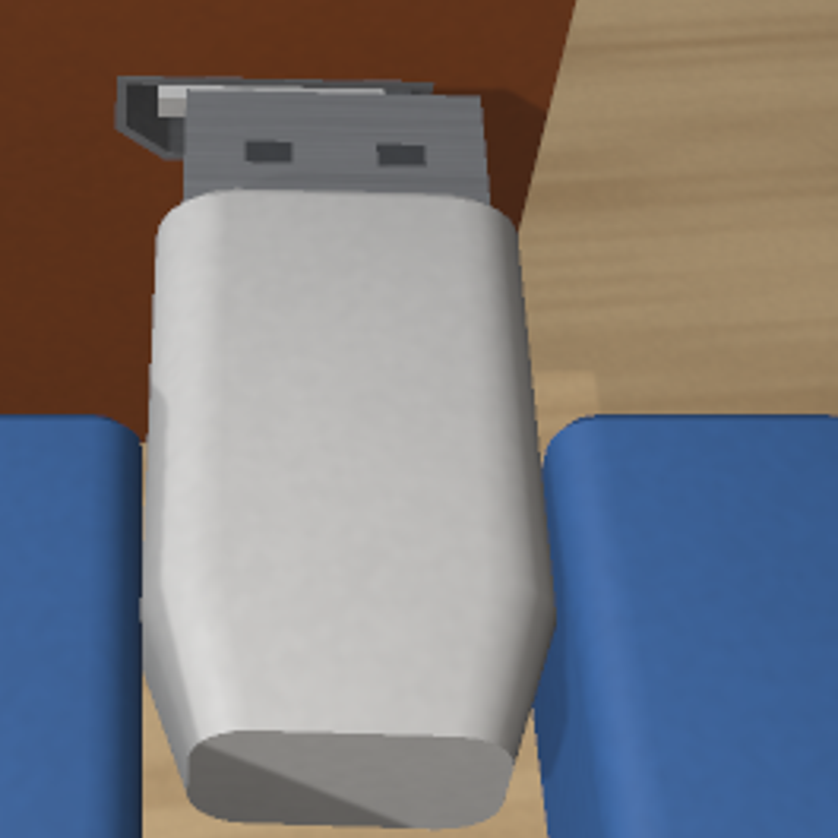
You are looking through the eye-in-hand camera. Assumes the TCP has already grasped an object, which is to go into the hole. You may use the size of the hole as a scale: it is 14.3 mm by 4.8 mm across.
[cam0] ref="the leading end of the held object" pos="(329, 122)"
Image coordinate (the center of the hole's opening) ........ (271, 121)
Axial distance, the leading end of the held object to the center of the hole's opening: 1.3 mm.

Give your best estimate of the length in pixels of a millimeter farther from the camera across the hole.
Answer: 14.0
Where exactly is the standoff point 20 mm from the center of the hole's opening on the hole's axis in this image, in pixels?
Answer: (284, 454)
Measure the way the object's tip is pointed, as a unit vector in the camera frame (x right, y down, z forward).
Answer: [0.03, -0.78, 0.62]
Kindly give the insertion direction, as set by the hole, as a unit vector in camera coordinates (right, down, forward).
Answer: [0.01, -0.80, 0.61]
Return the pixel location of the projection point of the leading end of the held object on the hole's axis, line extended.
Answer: (272, 140)
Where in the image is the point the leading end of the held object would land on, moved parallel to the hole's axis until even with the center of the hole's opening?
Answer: (328, 103)
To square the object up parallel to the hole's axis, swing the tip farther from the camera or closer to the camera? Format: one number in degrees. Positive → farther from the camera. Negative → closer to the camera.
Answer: -1
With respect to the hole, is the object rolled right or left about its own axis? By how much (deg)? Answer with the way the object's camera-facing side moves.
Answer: left, 1 degree
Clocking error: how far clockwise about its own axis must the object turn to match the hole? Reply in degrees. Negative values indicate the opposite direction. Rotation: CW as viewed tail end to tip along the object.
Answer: 1
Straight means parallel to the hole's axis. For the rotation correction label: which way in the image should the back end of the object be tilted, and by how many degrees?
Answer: Right, 2°
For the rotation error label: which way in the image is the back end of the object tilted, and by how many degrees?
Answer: Left, 2°
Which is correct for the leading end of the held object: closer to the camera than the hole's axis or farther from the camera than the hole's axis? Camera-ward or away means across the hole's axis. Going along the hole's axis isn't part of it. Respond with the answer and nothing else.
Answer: closer
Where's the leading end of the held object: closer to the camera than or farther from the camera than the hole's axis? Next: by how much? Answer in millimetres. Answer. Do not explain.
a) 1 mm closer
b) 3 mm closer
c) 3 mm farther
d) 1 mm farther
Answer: a
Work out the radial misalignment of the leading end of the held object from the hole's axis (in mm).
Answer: 3 mm
